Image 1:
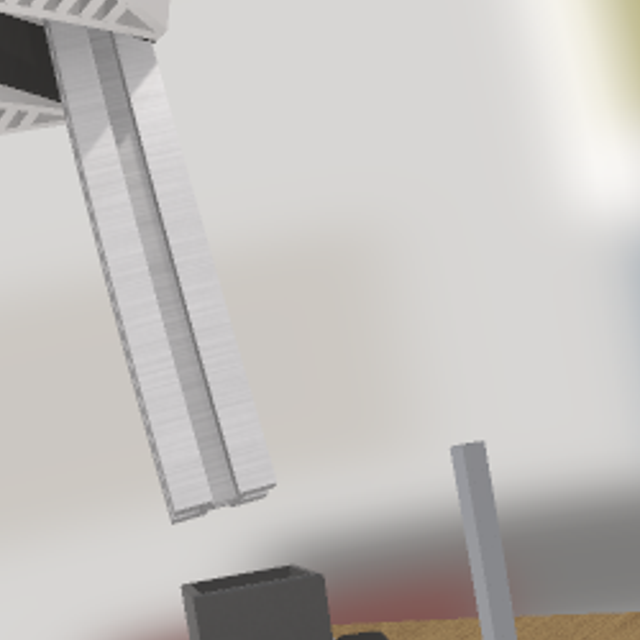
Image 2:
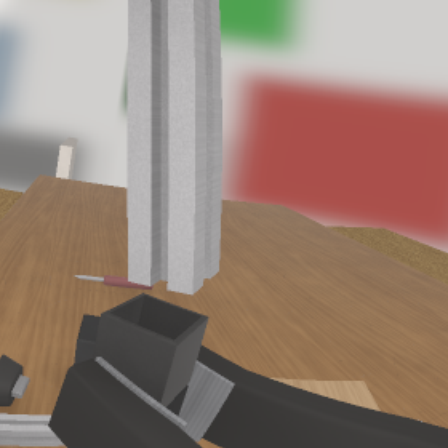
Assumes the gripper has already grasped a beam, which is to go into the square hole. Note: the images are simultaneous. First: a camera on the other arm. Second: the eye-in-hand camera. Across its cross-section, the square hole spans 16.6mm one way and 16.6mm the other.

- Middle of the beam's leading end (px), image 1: (222, 504)
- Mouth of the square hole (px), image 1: (247, 578)
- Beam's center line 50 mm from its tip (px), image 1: (139, 207)
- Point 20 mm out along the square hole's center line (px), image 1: (228, 449)
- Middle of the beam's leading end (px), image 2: (175, 276)
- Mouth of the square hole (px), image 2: (157, 315)
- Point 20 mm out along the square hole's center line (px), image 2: (175, 237)
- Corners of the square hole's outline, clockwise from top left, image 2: (109, 312), (144, 295), (202, 316), (174, 340)
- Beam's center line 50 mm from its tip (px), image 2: (176, 47)
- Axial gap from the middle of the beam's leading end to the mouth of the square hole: 12.0 mm
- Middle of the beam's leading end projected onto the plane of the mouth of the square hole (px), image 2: (164, 323)
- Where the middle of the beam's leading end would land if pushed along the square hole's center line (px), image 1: (234, 583)

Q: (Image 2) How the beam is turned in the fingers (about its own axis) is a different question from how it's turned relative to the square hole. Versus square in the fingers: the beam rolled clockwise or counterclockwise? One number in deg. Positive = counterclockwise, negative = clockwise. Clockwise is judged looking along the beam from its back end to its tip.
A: -31

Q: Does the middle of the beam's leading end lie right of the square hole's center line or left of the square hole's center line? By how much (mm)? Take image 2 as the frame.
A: Right, 1.9 mm

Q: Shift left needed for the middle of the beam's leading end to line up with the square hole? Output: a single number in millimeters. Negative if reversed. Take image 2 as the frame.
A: 1.9

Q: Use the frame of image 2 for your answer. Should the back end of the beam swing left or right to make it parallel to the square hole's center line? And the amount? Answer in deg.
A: Right, 11°

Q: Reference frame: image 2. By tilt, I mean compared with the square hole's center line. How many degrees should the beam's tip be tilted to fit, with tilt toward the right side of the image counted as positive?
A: -11°

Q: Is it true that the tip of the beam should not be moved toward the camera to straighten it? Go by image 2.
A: No

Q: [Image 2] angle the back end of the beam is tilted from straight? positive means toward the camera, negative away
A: +3°

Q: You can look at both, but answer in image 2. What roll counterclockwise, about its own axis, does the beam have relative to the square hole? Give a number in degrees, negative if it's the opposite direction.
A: -1

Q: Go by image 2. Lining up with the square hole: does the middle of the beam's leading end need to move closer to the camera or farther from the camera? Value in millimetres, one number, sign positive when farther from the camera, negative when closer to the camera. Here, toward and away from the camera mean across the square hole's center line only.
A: 3.5

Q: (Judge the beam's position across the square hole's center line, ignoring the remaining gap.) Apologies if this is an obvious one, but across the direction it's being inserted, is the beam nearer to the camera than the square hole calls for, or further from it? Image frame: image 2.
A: nearer
